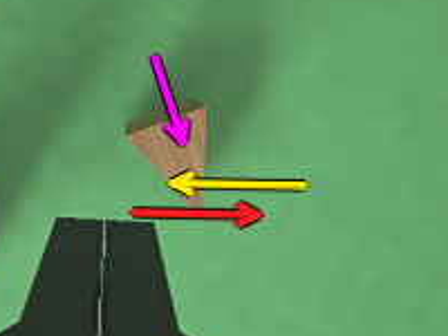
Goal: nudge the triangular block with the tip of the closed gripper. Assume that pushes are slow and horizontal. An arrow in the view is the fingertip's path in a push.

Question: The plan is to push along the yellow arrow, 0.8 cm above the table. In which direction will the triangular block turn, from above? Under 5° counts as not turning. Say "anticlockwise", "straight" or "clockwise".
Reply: clockwise
